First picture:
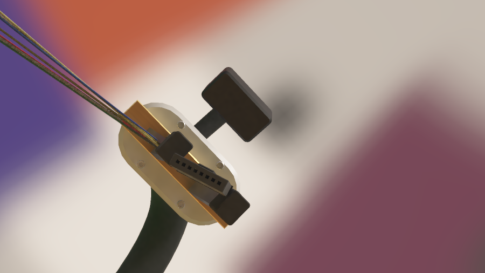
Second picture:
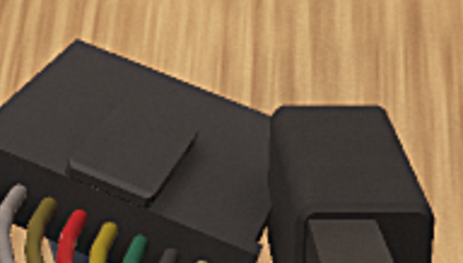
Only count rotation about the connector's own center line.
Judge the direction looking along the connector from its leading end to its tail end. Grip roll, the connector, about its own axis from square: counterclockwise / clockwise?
Counterclockwise
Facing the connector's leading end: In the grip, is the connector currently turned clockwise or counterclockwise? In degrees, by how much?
Counterclockwise, 17.7 degrees
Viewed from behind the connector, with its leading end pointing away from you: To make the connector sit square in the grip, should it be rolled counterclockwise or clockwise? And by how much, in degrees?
Counterclockwise, 17.7 degrees
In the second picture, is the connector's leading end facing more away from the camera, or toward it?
Away
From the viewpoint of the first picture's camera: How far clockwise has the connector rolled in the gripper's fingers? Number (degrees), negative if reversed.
-17.7
